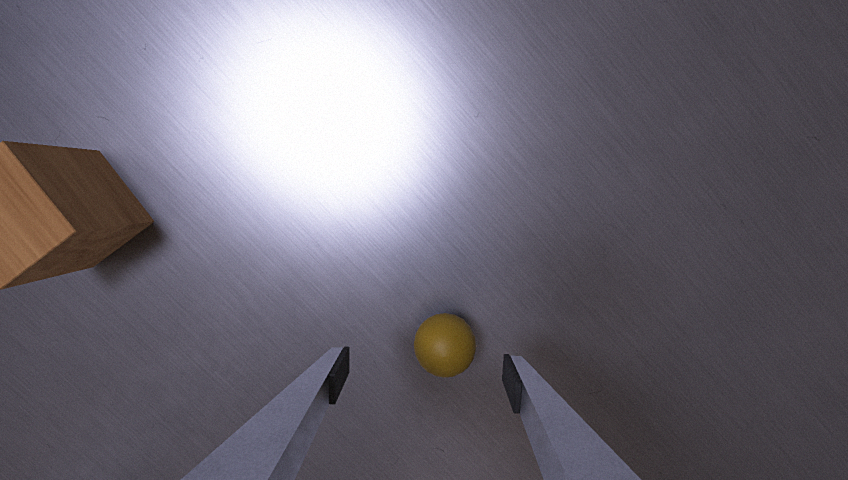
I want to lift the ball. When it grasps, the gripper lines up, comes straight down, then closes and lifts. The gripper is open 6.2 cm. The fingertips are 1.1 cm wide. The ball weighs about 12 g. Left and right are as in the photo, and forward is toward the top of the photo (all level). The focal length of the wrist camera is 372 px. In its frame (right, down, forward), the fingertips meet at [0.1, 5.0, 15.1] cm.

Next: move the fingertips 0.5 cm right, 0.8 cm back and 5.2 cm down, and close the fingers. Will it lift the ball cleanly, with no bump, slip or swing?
Yes.
